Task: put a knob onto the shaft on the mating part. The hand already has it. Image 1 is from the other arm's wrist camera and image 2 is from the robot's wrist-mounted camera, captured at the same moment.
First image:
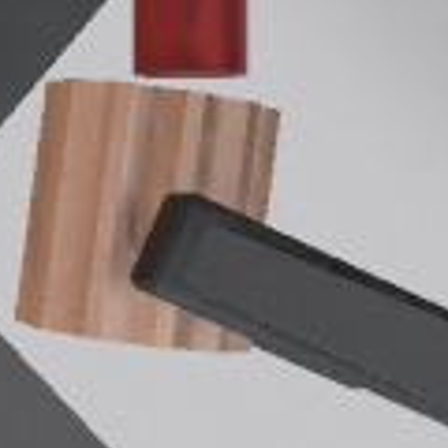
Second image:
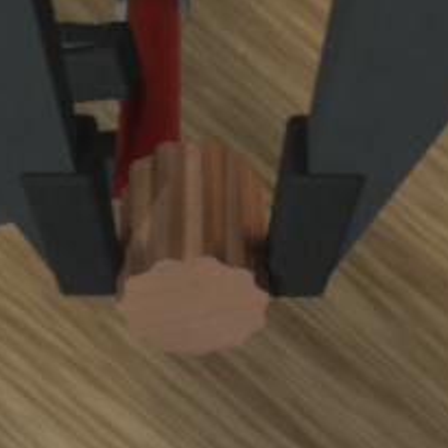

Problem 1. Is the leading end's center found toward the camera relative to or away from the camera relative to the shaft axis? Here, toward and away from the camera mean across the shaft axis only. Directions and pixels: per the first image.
away

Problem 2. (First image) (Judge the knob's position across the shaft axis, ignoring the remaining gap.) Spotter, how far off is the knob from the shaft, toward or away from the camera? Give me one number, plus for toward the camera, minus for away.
-5.4 mm

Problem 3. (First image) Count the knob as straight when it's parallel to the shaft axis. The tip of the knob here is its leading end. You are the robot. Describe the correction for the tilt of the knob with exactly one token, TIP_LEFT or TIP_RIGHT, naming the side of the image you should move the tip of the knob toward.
TIP_LEFT

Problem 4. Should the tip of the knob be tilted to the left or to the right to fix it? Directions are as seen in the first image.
The tip should be tilted to the left.
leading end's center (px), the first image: (164, 97)
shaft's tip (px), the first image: (190, 75)
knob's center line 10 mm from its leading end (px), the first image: (146, 230)
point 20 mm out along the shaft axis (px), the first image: (189, 357)
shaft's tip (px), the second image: (146, 185)
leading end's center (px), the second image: (192, 195)
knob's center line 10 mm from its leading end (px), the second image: (193, 257)
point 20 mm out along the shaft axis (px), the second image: (143, 296)
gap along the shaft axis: 1.3 mm
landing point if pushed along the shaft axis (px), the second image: (192, 189)
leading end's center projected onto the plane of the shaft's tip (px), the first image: (164, 79)
